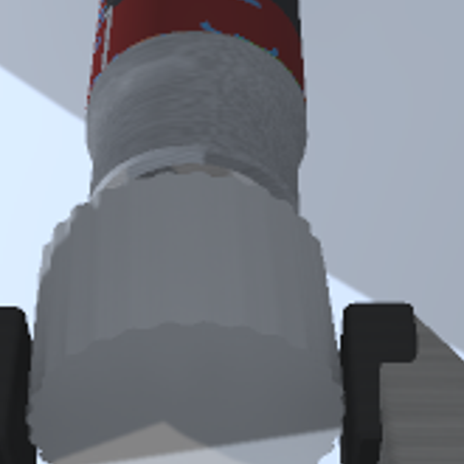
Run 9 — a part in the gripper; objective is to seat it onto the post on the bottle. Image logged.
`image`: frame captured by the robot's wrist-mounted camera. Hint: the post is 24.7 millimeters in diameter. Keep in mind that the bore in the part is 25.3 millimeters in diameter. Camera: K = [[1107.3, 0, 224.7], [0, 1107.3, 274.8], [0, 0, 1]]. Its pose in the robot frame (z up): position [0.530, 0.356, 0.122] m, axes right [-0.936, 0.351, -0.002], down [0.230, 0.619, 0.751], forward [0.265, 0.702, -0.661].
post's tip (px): [193, 227]
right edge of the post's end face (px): [295, 231]
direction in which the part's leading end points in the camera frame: [-0.05, -0.73, 0.68]
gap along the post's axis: 13.3 mm
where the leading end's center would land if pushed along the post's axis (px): [186, 187]
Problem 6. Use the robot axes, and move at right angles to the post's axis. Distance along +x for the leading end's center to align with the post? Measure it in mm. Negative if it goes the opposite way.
1.6
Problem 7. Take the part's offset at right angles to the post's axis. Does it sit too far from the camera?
No.
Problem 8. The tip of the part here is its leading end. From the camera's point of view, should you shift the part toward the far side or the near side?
The far side
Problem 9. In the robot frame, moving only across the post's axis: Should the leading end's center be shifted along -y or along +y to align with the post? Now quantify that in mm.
+y, 6.3 mm
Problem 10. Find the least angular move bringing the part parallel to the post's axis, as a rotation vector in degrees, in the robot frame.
[0, 3, 0]
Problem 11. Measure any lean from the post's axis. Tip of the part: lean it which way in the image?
Right
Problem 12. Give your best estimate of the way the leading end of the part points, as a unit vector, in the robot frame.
[0.06, 0.01, -1.00]
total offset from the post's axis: 6.5 mm
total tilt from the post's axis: 4°
